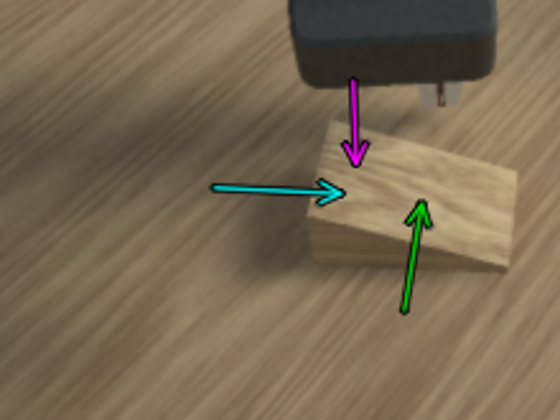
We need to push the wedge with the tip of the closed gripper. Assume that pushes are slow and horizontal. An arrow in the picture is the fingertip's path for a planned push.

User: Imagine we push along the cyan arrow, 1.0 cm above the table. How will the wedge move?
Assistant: It slides along with almost no turn.
